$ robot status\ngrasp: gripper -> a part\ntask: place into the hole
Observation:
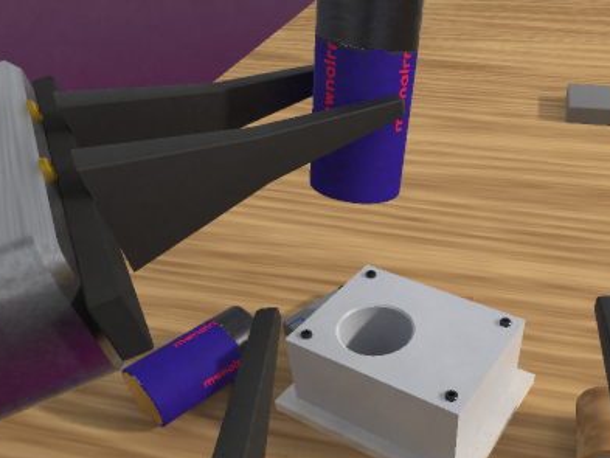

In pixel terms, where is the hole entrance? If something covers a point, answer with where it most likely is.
[375, 328]
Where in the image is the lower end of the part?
[354, 187]
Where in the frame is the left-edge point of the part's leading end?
[309, 182]
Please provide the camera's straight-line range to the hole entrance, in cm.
21.4 cm
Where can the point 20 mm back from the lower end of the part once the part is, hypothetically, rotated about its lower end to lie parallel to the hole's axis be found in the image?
[349, 117]
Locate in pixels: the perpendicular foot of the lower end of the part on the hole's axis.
[367, 181]
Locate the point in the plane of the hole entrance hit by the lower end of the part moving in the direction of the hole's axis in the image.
[365, 335]
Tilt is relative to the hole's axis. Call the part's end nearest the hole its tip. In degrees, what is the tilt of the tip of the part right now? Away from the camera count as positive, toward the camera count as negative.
-7.7°
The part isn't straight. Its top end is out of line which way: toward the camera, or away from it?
away
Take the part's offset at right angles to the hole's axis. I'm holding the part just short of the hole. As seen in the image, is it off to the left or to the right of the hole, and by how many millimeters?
To the left, 4 mm
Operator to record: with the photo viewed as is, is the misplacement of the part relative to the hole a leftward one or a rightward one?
Leftward
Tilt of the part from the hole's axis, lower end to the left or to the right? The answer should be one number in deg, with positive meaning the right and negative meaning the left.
-8.7
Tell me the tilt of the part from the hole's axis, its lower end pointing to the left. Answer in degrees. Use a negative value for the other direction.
8.7
